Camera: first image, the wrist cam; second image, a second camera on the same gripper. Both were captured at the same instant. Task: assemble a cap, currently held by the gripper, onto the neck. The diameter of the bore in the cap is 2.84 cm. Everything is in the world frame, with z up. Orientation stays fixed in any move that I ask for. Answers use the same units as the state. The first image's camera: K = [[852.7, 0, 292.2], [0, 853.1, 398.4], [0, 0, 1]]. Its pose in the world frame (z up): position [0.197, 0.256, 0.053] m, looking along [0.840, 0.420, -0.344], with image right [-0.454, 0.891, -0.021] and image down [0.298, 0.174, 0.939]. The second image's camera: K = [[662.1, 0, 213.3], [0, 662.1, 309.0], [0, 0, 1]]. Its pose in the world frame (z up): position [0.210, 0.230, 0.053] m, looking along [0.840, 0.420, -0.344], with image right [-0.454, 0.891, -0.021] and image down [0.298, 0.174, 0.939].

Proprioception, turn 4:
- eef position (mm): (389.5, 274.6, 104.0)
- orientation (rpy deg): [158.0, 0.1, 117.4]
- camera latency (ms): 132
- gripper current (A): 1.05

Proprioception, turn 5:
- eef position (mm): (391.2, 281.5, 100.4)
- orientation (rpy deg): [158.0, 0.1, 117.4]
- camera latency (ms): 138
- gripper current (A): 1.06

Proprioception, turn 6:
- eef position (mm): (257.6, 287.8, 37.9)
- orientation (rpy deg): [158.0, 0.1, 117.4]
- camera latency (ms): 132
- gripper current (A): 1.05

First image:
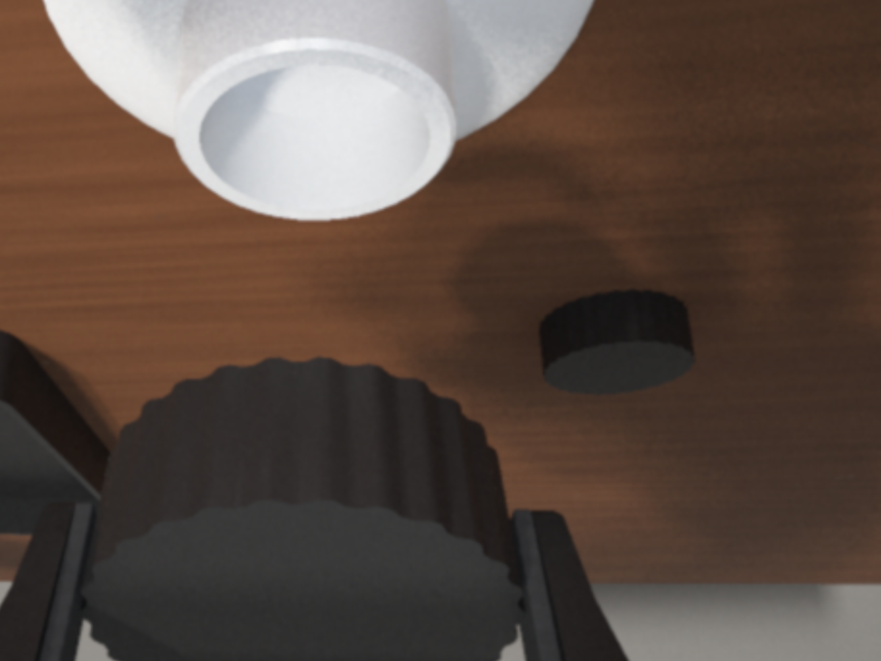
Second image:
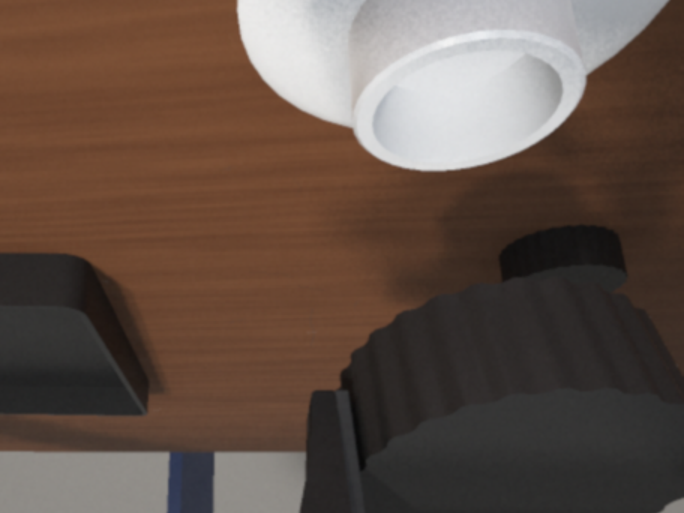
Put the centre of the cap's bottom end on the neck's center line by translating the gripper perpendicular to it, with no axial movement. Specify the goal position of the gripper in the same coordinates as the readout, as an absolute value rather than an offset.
(256.1, 287.6, 37.9)
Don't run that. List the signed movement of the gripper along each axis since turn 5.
(-133.6, 6.3, -62.5)
